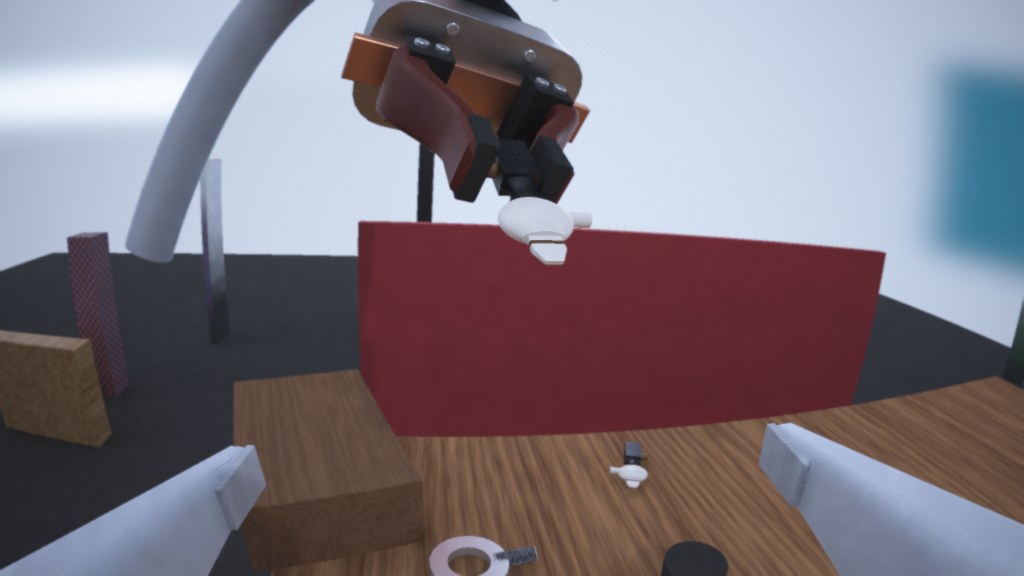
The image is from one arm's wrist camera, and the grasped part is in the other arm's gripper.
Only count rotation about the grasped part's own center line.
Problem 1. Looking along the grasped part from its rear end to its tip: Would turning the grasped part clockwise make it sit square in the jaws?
No

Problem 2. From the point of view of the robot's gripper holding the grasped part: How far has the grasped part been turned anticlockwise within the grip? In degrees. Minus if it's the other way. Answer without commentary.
-13

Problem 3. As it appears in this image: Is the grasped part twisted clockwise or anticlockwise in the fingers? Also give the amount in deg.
13° anticlockwise

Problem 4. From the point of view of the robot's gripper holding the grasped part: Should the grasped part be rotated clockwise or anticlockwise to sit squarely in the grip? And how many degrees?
13° anticlockwise
